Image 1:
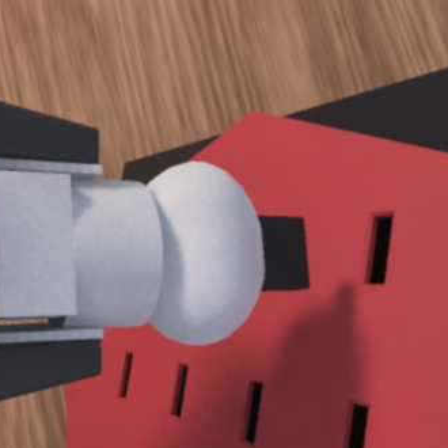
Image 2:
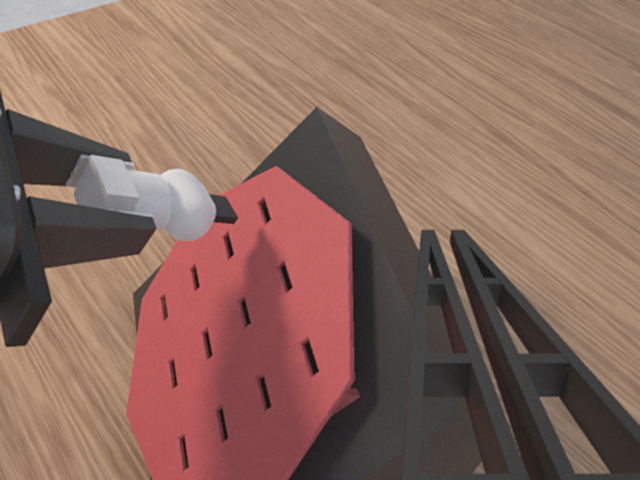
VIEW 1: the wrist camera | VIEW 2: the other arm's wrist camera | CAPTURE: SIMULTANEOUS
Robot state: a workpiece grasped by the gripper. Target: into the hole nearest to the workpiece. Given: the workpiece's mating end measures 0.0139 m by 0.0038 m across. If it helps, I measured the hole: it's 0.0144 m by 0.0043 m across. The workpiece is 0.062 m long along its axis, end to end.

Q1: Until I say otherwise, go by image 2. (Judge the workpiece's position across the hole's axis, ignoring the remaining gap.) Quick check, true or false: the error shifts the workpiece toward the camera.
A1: True
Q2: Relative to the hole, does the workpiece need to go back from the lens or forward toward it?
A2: Back from the lens, 2.0 mm.
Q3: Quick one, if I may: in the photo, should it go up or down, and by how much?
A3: Up, 5.8 mm
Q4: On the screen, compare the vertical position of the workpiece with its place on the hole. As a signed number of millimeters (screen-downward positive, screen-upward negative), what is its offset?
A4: +5.8 mm
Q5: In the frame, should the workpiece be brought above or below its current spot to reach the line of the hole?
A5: Above
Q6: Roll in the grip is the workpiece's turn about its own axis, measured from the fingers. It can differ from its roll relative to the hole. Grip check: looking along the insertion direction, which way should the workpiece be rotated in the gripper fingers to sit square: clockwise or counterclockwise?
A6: Clockwise
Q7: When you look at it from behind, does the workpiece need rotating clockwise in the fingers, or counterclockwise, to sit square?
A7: clockwise
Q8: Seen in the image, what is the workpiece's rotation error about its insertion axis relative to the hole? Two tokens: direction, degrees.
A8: anticlockwise 6
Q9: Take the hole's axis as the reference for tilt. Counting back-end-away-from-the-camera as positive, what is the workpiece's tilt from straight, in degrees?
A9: -5 degrees
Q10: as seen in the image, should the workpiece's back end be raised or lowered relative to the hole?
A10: it should be raised.
